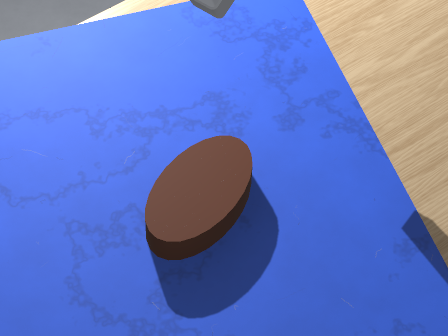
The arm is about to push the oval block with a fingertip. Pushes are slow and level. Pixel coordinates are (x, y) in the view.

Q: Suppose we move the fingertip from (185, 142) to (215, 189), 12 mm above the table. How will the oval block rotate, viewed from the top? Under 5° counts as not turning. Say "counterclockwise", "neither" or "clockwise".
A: clockwise
